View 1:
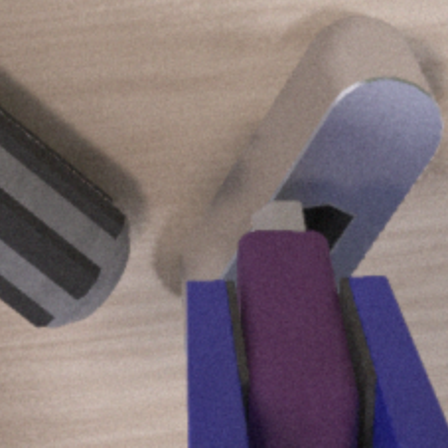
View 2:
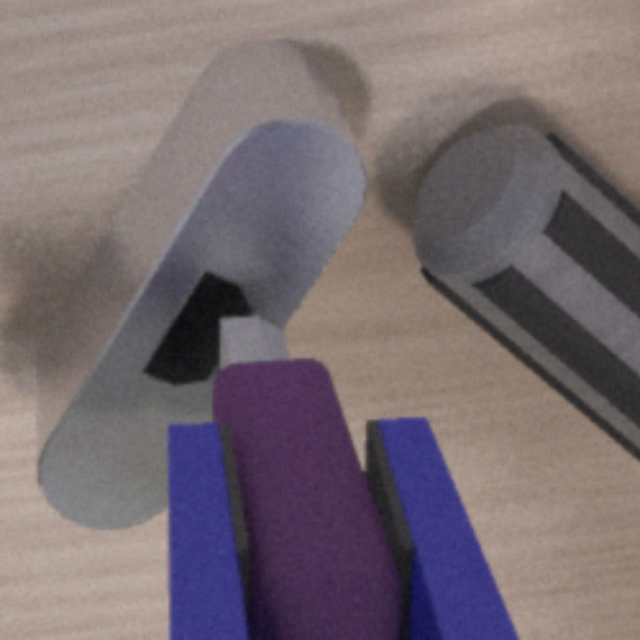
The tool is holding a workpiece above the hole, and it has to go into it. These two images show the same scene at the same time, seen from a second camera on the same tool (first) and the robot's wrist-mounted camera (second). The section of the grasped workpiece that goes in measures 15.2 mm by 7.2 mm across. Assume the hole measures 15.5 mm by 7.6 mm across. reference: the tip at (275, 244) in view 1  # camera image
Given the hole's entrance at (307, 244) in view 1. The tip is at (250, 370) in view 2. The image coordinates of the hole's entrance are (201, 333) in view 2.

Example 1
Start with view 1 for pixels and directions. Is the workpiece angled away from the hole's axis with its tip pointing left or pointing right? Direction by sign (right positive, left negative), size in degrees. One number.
2
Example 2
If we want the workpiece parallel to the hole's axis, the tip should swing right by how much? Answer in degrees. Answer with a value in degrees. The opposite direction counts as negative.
-2
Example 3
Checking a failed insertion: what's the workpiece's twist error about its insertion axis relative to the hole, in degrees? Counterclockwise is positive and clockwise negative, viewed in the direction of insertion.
29°
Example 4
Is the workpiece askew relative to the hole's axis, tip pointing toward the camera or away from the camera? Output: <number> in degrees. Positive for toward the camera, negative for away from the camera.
-1
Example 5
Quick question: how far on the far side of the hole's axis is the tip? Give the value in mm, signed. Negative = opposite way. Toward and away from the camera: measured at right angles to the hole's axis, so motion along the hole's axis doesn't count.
-3.6
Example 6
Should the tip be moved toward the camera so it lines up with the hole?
No
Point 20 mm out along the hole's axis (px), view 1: (326, 336)
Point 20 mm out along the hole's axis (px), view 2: (222, 451)
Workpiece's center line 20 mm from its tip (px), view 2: (284, 497)
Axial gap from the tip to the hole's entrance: 3.6 mm
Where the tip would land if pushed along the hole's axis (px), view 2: (246, 351)
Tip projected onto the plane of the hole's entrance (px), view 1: (272, 230)
